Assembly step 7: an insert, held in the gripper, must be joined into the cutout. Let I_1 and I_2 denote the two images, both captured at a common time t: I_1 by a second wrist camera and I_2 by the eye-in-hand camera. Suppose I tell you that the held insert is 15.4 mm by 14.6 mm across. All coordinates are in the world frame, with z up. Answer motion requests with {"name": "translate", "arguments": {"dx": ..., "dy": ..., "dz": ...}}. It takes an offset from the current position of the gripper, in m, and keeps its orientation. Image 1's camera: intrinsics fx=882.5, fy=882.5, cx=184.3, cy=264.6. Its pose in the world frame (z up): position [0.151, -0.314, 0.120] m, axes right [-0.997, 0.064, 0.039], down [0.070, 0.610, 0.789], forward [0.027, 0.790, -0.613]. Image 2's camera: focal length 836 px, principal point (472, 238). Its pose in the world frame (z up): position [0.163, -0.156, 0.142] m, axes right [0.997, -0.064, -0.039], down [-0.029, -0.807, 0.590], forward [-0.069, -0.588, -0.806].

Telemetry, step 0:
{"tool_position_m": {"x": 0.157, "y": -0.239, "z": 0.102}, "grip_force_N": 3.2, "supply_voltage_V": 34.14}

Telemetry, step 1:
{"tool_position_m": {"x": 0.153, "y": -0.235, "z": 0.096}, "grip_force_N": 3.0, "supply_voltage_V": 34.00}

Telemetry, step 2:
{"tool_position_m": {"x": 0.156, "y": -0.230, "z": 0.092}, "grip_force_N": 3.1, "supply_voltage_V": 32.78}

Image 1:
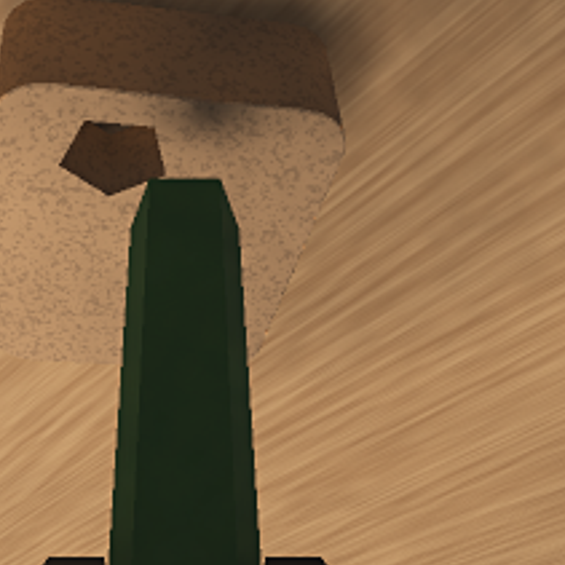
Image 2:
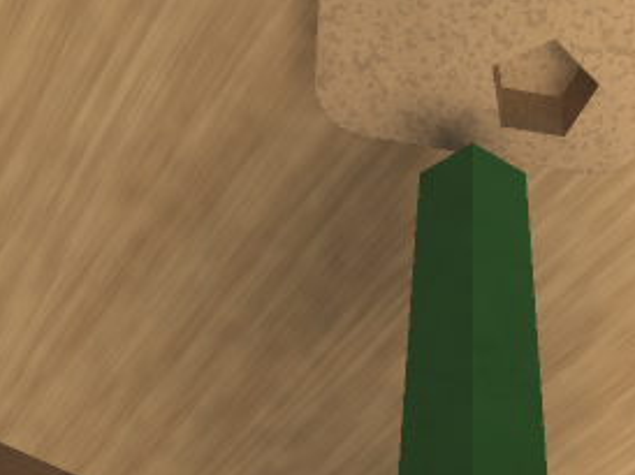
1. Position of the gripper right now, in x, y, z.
{"x": 0.156, "y": -0.230, "z": 0.092}
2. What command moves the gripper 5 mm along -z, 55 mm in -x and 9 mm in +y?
{"name": "translate", "arguments": {"dx": -0.055, "dy": 0.009, "dz": -0.005}}
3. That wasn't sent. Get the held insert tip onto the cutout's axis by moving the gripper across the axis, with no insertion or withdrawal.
{"name": "translate", "arguments": {"dx": 0.011, "dy": 0.006, "dz": 0.000}}
